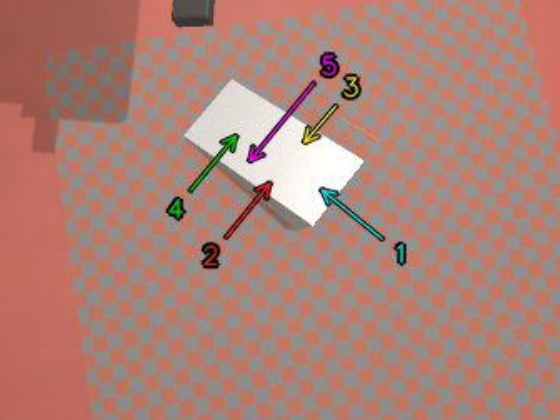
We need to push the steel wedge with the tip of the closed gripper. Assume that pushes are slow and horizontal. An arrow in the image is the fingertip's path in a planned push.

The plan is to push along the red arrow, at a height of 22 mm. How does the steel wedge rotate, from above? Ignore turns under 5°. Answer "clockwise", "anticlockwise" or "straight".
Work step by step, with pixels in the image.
The push goes from (225, 237) to (269, 183).
In the image, it goes mostly up.
The center of mass is at (284, 163). Projected to the push's height, it's at (287, 160).
The push's line passes through the center of mass.
Pushing up, through the center of mass, slides it with almost no turn.
Answer: straight
